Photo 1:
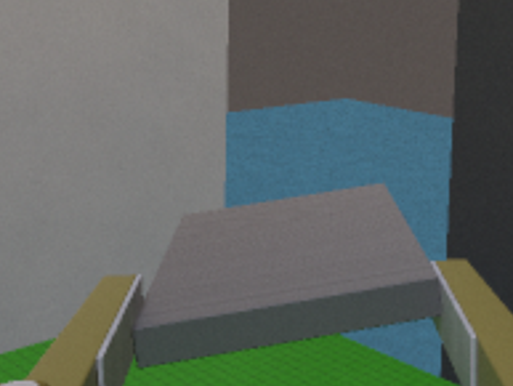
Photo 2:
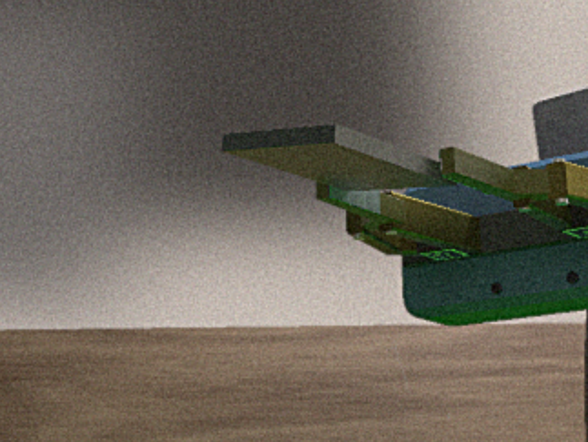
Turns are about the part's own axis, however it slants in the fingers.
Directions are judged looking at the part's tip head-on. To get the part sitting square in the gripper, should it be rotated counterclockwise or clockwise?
Counterclockwise
